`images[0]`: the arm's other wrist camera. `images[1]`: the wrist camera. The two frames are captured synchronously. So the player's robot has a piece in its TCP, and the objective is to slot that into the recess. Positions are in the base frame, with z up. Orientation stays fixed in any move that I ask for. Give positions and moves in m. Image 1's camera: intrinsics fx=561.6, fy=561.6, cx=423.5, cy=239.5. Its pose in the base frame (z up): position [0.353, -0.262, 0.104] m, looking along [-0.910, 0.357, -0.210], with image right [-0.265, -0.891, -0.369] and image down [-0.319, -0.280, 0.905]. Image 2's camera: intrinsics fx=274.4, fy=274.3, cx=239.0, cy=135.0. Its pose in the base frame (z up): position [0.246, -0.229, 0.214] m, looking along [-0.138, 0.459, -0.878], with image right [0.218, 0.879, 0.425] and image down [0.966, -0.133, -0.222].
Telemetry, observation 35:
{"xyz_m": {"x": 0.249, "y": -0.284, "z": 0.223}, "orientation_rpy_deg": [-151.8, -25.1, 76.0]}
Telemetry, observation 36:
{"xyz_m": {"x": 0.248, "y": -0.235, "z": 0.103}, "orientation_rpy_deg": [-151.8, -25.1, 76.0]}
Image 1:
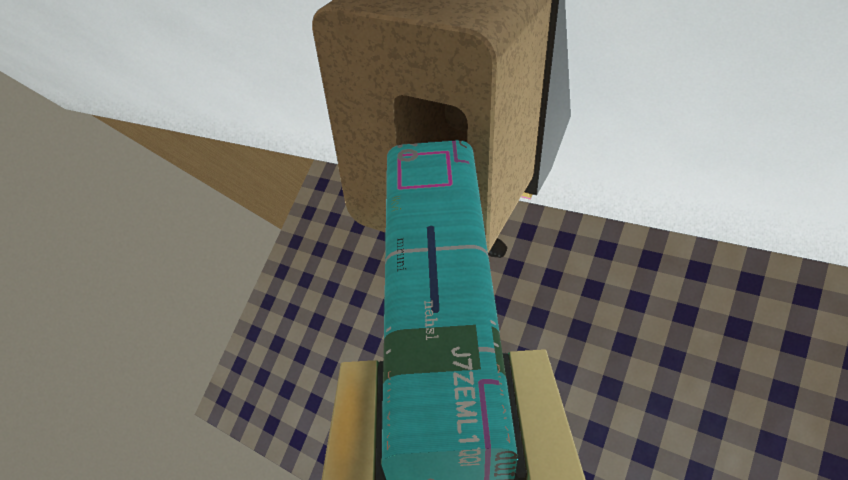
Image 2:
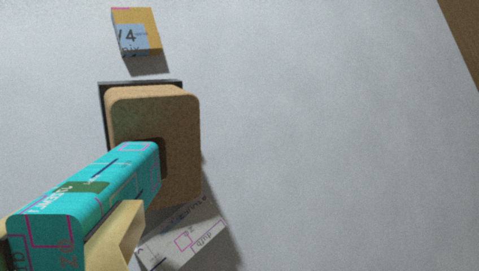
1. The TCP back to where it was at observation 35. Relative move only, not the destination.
{"x": 0.001, "y": -0.049, "z": 0.120}

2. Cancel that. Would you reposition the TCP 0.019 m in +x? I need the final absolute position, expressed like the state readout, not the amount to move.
{"x": 0.267, "y": -0.235, "z": 0.103}
